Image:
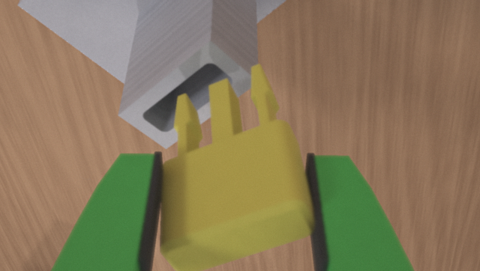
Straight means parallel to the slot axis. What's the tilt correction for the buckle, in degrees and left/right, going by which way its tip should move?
4° right
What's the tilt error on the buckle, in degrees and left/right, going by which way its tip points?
4° left
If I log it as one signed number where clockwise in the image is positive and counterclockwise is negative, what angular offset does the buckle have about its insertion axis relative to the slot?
20°
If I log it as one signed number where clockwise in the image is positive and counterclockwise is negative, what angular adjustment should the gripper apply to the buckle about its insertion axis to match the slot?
-20°
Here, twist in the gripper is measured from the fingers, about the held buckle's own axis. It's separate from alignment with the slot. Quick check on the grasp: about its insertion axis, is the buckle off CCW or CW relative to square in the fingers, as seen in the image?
CCW
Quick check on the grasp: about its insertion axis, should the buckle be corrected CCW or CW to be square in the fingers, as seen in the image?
CW
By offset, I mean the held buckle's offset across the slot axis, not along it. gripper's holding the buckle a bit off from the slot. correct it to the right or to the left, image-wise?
to the left
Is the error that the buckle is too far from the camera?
No
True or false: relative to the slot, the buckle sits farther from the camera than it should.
False
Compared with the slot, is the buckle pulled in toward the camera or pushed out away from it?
Pulled in
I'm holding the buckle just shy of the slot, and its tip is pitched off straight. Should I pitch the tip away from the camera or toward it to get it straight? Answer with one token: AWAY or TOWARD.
TOWARD
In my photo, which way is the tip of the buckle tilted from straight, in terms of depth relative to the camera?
Away from the camera
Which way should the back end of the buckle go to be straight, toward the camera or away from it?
Away from the camera, by 4°.
